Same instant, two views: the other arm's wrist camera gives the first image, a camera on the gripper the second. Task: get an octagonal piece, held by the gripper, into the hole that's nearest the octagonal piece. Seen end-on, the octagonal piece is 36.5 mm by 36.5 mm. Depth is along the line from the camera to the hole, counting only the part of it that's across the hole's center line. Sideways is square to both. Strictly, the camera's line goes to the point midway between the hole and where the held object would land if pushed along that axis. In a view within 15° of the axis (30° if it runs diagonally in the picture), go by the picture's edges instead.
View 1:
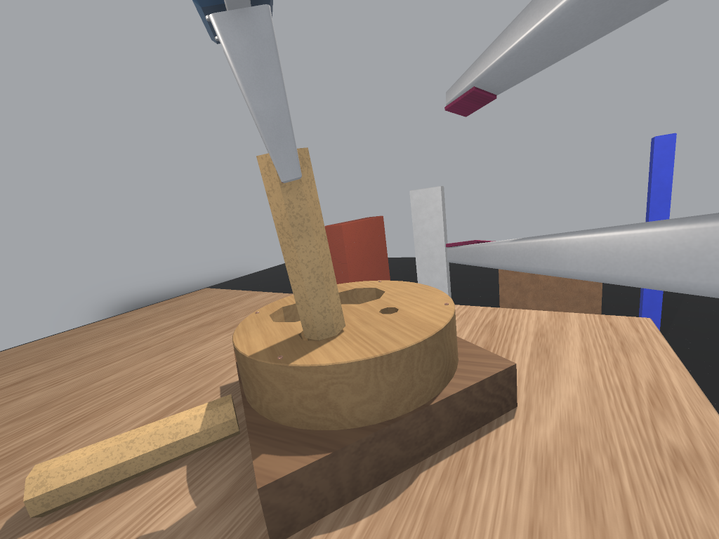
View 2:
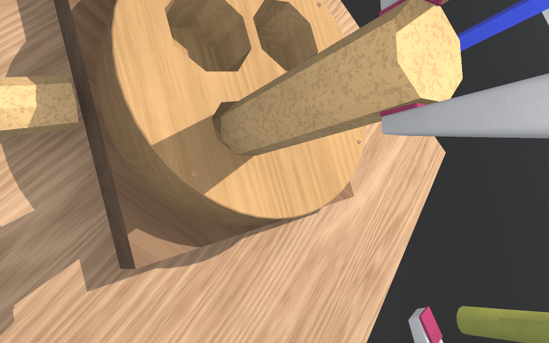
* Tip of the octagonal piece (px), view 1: [324, 327]
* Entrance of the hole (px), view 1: [320, 331]
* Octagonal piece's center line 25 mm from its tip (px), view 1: [318, 303]
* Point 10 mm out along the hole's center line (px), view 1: [318, 321]
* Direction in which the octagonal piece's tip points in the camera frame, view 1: [0.17, 0.93, 0.34]
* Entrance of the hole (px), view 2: [237, 126]
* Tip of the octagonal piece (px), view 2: [245, 129]
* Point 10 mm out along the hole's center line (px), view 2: [244, 121]
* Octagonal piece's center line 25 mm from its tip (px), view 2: [262, 122]
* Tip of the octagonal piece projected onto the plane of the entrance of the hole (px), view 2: [242, 131]
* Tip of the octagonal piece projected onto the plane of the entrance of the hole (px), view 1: [324, 331]
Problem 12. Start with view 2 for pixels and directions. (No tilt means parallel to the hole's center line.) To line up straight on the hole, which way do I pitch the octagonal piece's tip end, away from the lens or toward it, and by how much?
Toward the lens, 7°
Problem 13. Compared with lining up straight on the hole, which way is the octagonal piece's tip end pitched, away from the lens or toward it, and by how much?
Away from the lens, 7°
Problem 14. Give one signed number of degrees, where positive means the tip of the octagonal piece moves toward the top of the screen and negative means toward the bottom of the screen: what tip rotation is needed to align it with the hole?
-4
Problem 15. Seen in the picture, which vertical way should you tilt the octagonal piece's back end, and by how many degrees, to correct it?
Up, 4°
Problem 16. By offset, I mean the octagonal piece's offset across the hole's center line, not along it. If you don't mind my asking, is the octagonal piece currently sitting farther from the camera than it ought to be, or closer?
farther
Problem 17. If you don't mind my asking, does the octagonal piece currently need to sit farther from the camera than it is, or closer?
closer
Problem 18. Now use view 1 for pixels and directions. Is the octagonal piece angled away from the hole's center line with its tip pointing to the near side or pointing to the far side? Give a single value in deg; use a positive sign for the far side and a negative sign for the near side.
+7
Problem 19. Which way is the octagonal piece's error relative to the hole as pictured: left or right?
Right
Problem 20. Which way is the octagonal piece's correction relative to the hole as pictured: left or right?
Left
